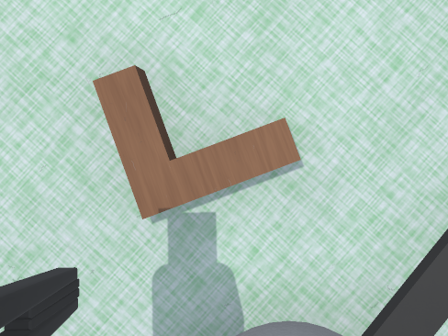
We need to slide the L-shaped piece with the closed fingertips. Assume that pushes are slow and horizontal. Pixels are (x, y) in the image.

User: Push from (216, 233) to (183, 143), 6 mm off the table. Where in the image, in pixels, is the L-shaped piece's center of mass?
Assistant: (186, 150)

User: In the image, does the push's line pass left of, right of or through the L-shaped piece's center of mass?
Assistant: Through it

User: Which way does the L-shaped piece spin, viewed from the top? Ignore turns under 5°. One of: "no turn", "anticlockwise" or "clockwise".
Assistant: no turn
